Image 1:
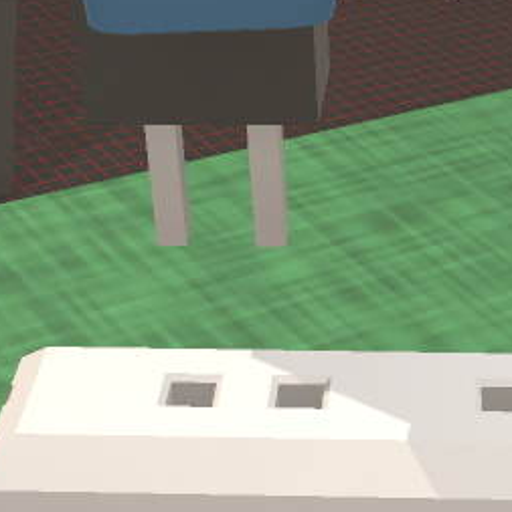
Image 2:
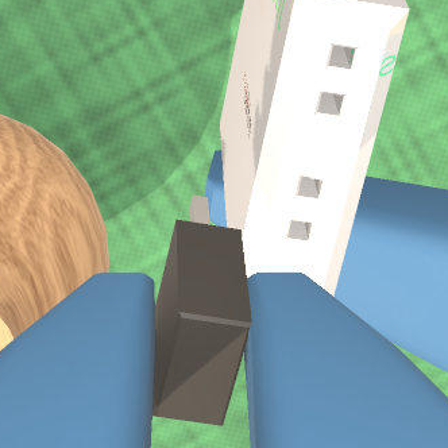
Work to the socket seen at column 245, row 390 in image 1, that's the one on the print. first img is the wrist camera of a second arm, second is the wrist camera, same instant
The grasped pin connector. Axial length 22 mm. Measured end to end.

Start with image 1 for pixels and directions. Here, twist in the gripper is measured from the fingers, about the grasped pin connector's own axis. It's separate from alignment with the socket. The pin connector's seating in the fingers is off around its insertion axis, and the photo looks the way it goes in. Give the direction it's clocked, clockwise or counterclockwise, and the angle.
clockwise, 12°
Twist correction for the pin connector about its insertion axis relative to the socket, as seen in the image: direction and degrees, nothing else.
counterclockwise 2°
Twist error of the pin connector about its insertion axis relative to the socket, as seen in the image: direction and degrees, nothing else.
clockwise 2°
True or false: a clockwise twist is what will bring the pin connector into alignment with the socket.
False
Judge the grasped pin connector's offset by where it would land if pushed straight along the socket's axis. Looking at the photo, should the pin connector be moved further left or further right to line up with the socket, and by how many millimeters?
Further right, 0.7 mm
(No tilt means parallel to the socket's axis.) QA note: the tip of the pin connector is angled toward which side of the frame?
Right
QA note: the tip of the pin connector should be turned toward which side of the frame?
Left
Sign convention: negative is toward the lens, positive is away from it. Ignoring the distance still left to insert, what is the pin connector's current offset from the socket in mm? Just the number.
11.3
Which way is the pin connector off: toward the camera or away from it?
Away from the camera, 11.3 mm.
